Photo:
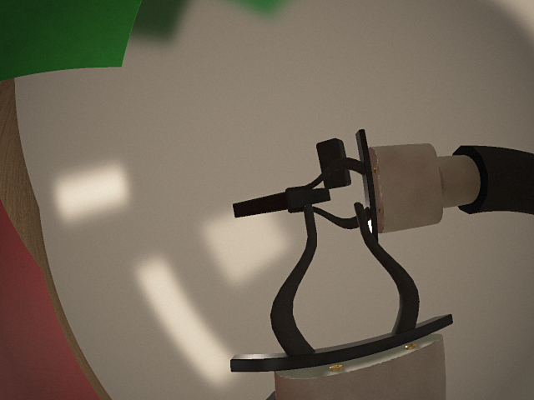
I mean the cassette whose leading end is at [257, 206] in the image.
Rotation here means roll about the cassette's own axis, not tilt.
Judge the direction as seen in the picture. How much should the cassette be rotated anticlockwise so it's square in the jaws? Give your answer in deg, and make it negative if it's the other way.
-4
